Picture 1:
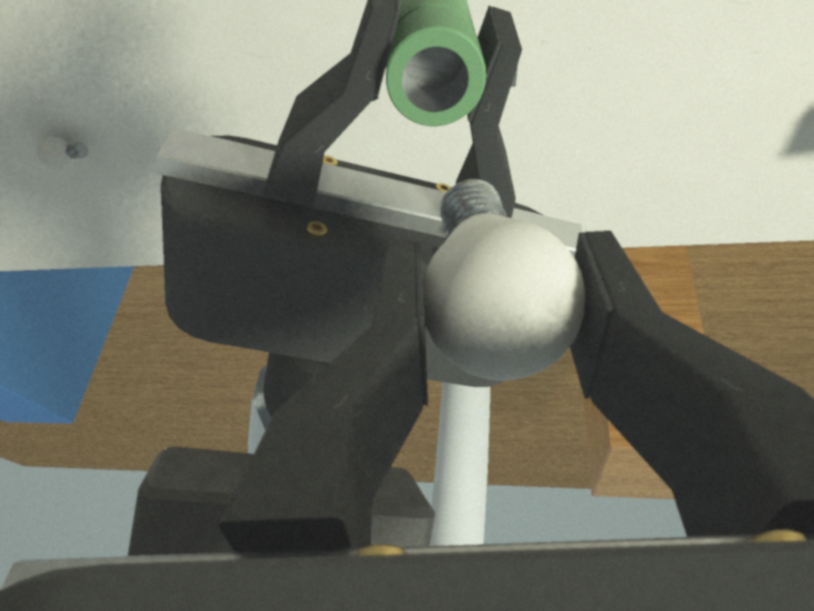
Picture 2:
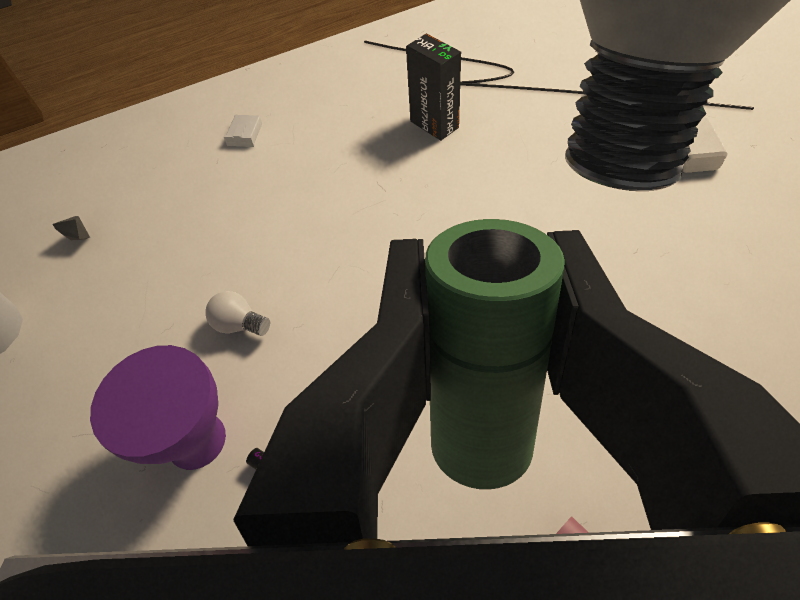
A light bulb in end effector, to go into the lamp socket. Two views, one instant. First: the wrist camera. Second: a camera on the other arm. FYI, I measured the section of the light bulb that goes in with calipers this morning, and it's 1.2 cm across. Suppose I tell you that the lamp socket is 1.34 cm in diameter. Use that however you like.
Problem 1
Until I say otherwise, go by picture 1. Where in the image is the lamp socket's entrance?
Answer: x=435, y=80

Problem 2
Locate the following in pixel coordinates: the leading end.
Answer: x=468, y=204

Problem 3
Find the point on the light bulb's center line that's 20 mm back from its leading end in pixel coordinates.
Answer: x=491, y=270

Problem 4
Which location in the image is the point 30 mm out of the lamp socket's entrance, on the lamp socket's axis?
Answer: x=444, y=156

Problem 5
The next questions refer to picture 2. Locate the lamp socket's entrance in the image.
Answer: x=493, y=254

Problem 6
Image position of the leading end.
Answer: x=620, y=166

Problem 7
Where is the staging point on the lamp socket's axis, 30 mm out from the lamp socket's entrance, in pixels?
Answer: x=507, y=35

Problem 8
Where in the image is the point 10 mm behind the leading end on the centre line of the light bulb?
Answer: x=651, y=66

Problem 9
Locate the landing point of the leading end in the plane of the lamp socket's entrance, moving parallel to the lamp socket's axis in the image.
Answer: x=588, y=313

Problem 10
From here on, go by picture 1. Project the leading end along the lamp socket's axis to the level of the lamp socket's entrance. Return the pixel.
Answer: x=460, y=152

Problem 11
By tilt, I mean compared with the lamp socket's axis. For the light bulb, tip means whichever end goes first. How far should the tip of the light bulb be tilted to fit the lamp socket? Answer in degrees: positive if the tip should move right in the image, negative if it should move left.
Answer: +6°

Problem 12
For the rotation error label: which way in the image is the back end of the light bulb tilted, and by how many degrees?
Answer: Right, 6°

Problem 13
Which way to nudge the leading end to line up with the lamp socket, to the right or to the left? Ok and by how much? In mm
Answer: 3.2 mm left

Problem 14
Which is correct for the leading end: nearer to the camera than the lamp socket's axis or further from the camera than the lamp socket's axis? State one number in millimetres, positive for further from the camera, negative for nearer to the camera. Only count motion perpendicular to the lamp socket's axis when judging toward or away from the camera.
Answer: +16.7

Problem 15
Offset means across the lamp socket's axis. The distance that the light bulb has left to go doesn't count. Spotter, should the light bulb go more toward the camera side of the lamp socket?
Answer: Yes

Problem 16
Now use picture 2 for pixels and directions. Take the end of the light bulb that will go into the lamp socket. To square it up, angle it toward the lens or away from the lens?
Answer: Away from the lens

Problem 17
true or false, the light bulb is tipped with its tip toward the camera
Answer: true

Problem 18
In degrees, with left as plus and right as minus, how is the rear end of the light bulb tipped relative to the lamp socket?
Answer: -5°

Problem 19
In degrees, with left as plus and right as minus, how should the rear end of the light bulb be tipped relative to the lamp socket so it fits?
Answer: +5°
